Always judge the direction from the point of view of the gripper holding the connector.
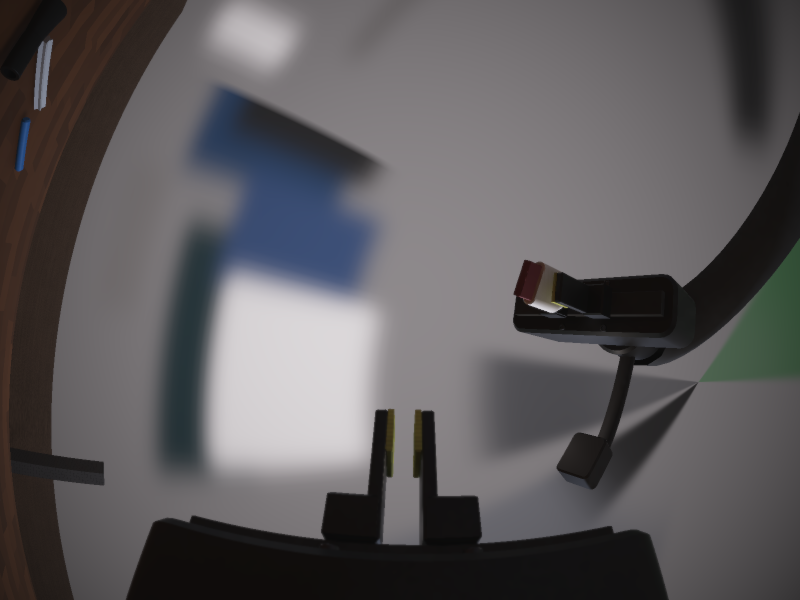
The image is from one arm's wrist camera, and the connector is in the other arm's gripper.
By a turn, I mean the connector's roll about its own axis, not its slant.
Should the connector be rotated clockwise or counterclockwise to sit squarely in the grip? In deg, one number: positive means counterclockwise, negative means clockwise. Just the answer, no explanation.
-16
